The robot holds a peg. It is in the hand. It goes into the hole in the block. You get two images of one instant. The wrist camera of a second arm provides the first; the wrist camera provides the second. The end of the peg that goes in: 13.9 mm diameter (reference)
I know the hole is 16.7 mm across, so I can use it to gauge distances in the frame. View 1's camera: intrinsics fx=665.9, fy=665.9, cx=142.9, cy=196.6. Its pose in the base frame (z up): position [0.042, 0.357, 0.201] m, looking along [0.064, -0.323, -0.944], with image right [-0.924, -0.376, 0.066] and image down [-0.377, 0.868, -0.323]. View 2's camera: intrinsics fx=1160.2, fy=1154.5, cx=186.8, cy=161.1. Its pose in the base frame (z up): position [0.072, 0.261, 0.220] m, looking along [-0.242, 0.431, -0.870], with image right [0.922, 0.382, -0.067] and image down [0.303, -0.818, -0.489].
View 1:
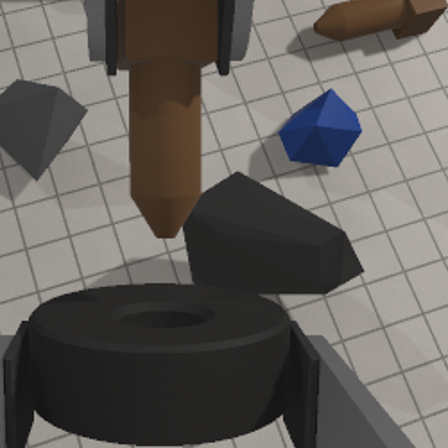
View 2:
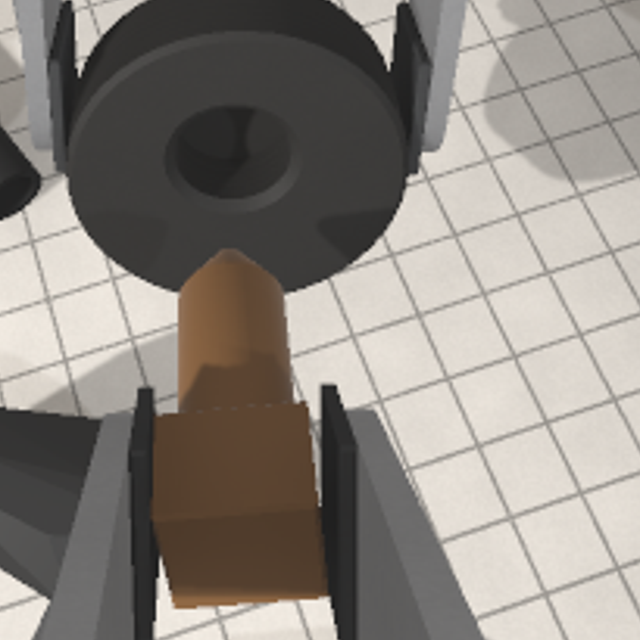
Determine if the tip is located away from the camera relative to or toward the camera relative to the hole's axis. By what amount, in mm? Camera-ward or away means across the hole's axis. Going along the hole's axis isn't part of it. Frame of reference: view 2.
away, 7 mm

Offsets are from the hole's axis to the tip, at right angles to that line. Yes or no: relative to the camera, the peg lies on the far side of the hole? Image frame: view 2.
Yes

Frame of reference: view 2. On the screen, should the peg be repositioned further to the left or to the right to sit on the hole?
It should be repositioned further to the right.

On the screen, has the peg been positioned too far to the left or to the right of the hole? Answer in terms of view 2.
It has been positioned too far to the left.

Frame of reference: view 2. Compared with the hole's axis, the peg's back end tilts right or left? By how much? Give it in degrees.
0°
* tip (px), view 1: [165, 237]
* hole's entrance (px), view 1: [162, 313]
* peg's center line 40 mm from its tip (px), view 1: [164, 29]
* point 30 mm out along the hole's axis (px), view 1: [162, 153]
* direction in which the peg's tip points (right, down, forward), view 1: [0.01, 1.00, 0.08]
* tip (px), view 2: [229, 258]
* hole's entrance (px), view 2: [233, 160]
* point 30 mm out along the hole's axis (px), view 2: [241, 309]
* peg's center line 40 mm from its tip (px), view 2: [240, 504]
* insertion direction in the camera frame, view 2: [0.00, -0.61, 0.79]
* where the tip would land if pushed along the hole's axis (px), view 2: [226, 196]
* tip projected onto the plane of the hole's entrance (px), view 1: [165, 305]
